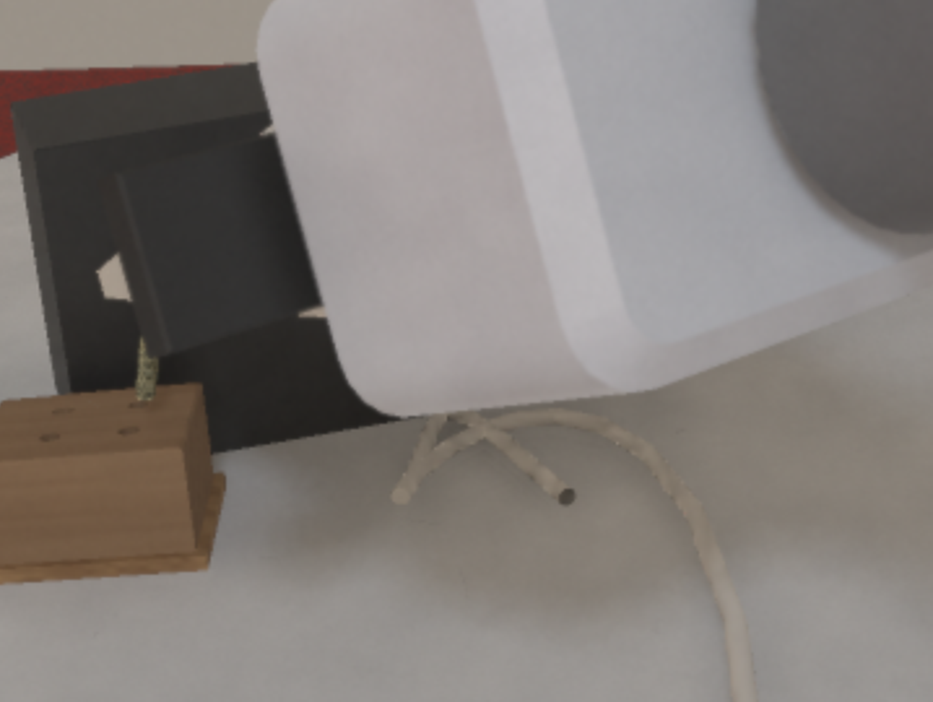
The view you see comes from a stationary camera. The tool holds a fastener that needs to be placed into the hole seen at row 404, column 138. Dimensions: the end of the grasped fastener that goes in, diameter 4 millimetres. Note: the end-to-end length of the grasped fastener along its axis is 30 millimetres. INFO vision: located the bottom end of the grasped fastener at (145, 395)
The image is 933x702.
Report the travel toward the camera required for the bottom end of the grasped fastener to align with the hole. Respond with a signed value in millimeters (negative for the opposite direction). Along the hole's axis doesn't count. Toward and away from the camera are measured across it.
-9.6
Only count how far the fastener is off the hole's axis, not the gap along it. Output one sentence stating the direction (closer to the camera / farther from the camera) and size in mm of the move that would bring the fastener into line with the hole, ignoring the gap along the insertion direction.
Move it 9.6 mm farther from the camera.
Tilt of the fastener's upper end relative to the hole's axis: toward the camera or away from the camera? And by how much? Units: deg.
Hard to tell from this view: somewhere between 38.0 degrees toward and 5.0 degrees toward. I'd look again from closer, or from another side.
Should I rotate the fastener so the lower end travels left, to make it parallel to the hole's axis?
no
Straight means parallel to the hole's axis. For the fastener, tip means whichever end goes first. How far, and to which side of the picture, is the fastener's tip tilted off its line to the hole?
11.6° to the left
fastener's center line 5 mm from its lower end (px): (147, 373)
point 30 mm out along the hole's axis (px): (118, 262)
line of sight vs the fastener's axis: 61.6 degrees
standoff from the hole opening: 5.0 mm
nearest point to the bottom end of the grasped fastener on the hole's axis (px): (135, 381)
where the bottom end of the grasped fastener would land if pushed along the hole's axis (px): (148, 419)
